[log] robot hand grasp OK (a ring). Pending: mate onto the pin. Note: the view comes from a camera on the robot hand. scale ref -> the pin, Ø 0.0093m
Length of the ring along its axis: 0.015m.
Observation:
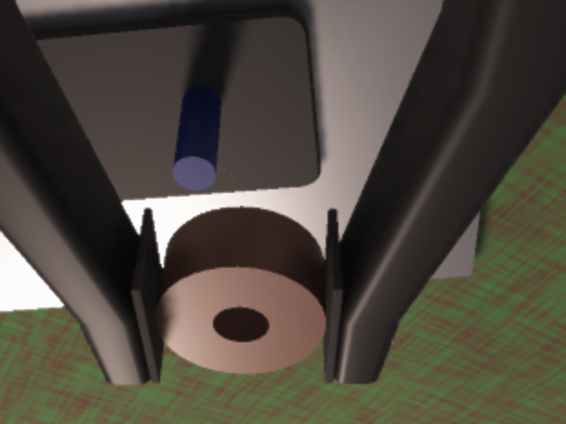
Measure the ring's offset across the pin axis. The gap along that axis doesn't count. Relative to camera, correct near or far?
Far

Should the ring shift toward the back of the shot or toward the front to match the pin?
Toward the back

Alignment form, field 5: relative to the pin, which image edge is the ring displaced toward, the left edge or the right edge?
Right edge

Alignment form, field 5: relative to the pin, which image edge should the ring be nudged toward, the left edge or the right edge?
Left edge
